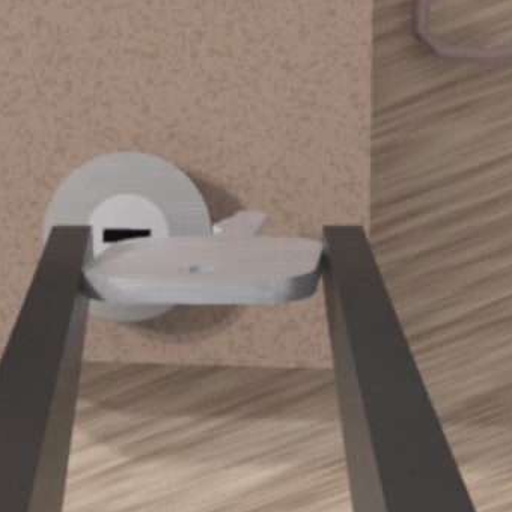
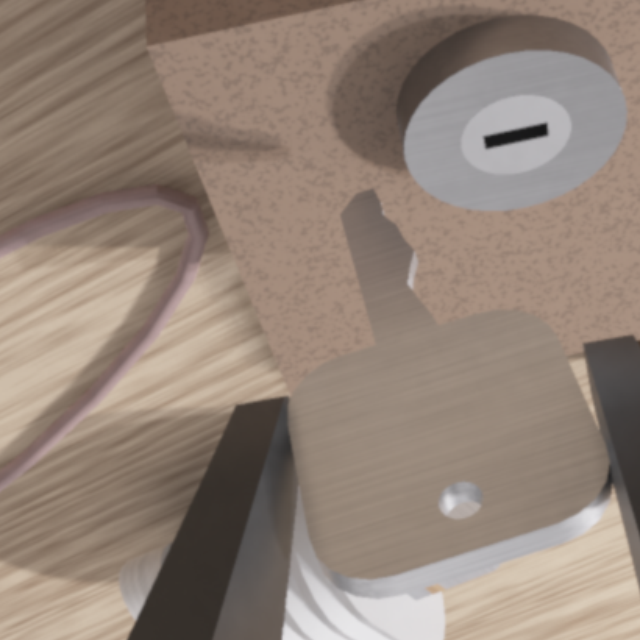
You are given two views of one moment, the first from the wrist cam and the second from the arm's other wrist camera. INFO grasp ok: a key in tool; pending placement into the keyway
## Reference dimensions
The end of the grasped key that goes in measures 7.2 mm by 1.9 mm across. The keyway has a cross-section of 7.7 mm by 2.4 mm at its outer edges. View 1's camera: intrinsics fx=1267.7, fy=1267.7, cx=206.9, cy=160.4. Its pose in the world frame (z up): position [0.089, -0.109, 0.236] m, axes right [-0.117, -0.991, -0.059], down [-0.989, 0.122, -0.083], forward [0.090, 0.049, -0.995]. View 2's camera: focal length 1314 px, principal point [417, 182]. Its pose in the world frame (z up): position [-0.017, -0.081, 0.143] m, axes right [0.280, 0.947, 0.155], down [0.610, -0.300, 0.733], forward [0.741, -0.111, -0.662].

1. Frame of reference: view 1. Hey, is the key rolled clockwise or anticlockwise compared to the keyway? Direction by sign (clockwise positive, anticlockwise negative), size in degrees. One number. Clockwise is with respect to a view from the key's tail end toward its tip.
-2

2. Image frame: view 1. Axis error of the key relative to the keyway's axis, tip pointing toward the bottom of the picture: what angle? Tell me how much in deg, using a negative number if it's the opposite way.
-11

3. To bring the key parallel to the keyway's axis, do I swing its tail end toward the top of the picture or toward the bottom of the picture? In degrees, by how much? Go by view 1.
11 deg up

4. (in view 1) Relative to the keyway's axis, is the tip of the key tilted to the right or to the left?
right

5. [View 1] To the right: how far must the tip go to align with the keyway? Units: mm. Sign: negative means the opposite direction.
-19

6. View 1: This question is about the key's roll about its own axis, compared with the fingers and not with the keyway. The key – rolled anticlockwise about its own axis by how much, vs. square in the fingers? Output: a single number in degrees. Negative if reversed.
+1

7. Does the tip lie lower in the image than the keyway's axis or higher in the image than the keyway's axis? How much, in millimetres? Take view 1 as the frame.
3 mm higher
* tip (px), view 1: [246, 216]
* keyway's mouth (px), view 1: [127, 236]
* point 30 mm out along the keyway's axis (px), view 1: [99, 230]
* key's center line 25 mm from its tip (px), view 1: [224, 245]
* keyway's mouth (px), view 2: [516, 135]
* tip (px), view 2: [366, 196]
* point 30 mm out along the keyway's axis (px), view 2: [576, 344]
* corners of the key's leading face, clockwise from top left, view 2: [355, 193], [373, 188], [376, 200], [359, 205]
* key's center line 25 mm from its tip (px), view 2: [410, 336]
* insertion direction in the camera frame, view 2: [-0.15, -0.73, 0.66]
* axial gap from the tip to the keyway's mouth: 1 mm
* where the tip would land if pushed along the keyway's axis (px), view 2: [364, 187]
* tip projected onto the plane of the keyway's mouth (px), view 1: [247, 217]
